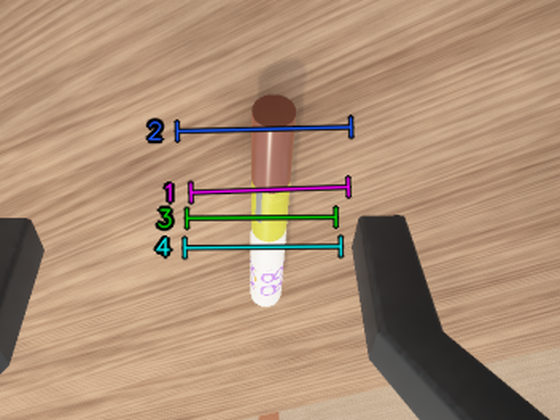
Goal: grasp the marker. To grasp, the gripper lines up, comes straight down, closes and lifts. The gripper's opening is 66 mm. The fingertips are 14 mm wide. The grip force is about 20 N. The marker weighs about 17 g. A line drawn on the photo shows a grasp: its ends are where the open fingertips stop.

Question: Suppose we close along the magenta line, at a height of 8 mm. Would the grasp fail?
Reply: No
